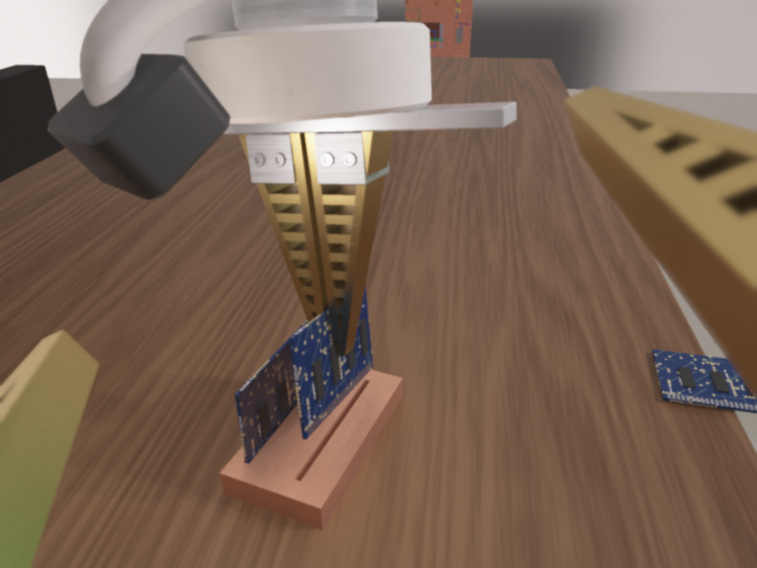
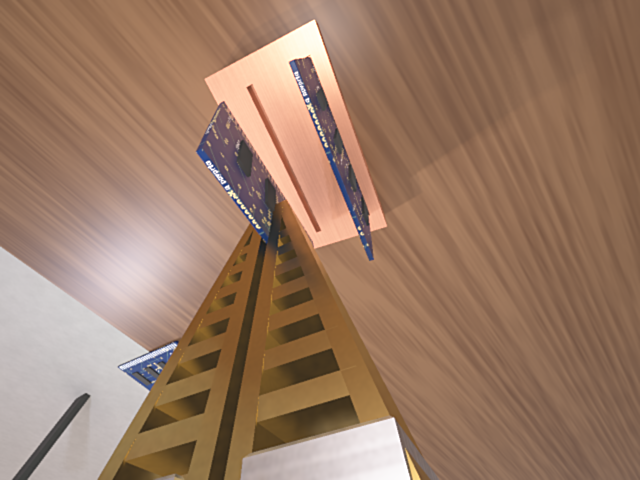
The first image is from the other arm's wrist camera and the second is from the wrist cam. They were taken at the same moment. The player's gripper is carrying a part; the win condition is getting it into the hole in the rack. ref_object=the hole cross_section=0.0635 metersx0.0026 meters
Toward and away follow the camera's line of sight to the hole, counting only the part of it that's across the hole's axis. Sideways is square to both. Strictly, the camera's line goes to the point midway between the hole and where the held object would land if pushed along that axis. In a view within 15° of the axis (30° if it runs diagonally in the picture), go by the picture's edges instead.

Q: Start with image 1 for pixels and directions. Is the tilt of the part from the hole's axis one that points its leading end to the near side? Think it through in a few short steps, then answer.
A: If it were straight, the part would be seen about 50° from end-on
It's seen about 64° from end-on
Its rear end leans 64 - 50 = 14° to the far side, so its leading end points to the near side
=> yes

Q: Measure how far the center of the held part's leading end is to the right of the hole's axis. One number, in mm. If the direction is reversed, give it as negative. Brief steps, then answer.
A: Leading end at [341, 399], hole at [336, 425]
Gap along the axis ≈ 14.2 mm
Pushed straight in, it lands at [343, 426]
Its miss has a component of 7.0 px right
Scale that way ≈ 2.46 px/mm
Offset = 7.0 / 2.46 = 2.8 mm
=> 2.8

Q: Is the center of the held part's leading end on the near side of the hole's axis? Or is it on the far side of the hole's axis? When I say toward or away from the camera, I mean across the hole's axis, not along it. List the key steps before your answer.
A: Image 1: leading end at [341, 399], hole at [336, 425]
Image 2: leading end at [273, 183], hole at [288, 167]
Let g be the gap along the axis, d the offset away from image 1's camera, and s the offset to the right in image 1
s ≈ 2.9 mm
In image 1 it looks 9.7 mm out along the axis: 0.74 g + 0.67 d = 9.7
In image 2 it looks -1.6 mm across the axis (right is positive): 0.99 d - 0.16 s = -1.6
Solving: g = 14.1 mm, d = -1.1 mm
=> near side

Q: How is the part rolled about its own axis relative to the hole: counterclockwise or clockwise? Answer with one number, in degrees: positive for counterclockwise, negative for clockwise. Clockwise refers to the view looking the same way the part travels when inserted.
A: 2

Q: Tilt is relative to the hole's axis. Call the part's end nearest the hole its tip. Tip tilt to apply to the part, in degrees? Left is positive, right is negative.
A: +3°

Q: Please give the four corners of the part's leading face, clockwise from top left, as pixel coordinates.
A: [369, 368], [372, 368], [307, 438], [303, 438]

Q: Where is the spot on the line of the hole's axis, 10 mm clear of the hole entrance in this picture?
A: [335, 406]

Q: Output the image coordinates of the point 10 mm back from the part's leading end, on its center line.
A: [339, 376]

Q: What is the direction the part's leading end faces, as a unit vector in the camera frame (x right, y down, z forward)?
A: [0.08, 0.96, 0.28]

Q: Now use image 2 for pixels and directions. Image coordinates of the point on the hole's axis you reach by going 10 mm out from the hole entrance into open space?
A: [283, 175]

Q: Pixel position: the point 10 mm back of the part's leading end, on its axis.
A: [274, 197]

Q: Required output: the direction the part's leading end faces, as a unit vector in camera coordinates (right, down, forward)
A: [-0.12, -0.60, 0.79]

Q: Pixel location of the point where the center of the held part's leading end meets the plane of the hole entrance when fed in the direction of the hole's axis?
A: [281, 170]
